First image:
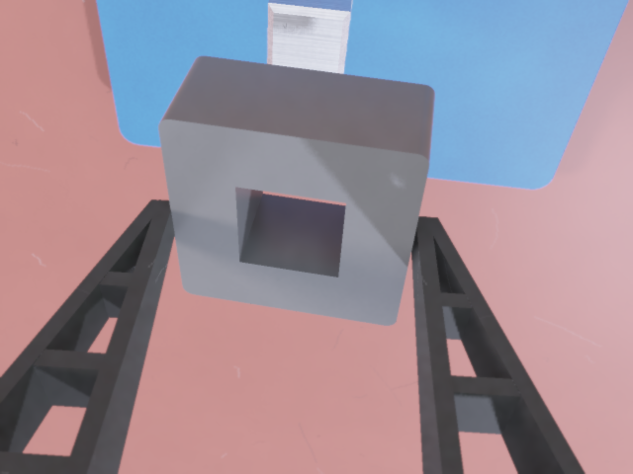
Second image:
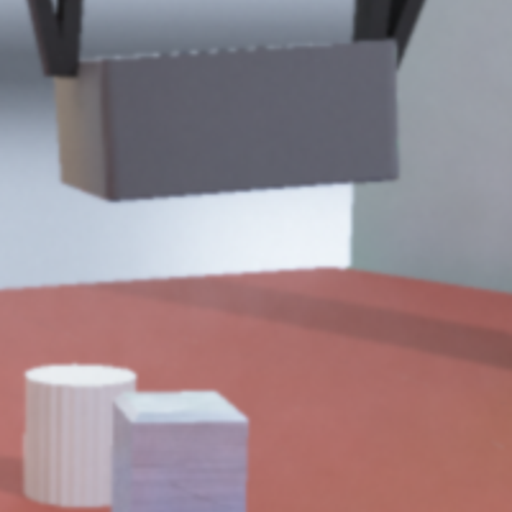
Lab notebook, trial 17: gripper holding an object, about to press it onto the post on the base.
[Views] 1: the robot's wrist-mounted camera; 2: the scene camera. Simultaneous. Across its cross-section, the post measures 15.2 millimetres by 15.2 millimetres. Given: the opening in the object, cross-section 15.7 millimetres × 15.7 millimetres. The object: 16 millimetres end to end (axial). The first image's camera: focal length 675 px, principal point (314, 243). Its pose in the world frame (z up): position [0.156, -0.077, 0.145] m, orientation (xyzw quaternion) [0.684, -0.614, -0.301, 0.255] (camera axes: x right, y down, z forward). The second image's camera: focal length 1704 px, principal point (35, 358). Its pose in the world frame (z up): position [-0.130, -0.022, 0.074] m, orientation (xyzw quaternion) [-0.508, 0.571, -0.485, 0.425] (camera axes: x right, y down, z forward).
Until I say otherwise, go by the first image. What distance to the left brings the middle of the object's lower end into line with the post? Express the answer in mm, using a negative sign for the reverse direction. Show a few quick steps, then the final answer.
Leading end at (308, 164), post at (306, 47)
Gap along the axis ≈ 29.5 mm
Pushed straight on, it lands at (324, 68)
Its miss has a component of 21.8 px to the right
Scale that way ≈ 5.2 px/mm
Offset = 21.8 / 5.2 = 4.2 mm
Final answer: 4.2
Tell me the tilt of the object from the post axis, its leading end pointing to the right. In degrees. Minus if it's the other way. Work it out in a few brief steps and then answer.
Leading end at (308, 164)
10 mm back along its center line: (297, 205)
If it were straight, that would be at (302, 206)
The difference has a component of 4.7 px to the left
At about 6.48 px/mm, that's 4.7 / 6.48 = 0.7 mm
Its back end leans asin(0.7 / 10) = 4° that way, so its leading end points to the right
Final answer: 4
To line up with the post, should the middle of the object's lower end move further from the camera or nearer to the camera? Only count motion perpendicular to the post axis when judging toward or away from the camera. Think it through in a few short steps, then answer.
The first image: leading end at (308, 164), post at (306, 47)
The second image: leading end at (219, 181), post at (178, 401)
Let g be the gap along the axis, d the offset away from the first image's camera, and s the offset to the right in the first image
s ≈ 4.2 mm
In the first image it looks 18.0 mm out along the axis: 0.51 g + 0.86 d - 0.03 s = 18.0
In the second image it looks 28.4 mm out along the axis: 0.98 g - 0.19 d + 0.02 s = 28.4
Solving: g = 29.6 mm, d = 3.5 mm
Final answer: Nearer
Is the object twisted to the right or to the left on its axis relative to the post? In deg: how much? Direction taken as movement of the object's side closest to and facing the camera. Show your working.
Across its leading end, its midline runs from (202, 149) to (418, 180)
Matched to the post, that would run from (202, 147) to (417, 182)
So it's rolled about 1° to the left
Final answer: 1 degree left
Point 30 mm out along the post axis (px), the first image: (286, 144)
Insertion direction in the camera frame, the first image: [0.10, -0.72, 0.69]
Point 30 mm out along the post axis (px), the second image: (183, 175)
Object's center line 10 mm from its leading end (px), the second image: (215, 102)
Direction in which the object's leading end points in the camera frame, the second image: [0.06, 0.98, 0.18]
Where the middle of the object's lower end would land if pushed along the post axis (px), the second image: (213, 407)
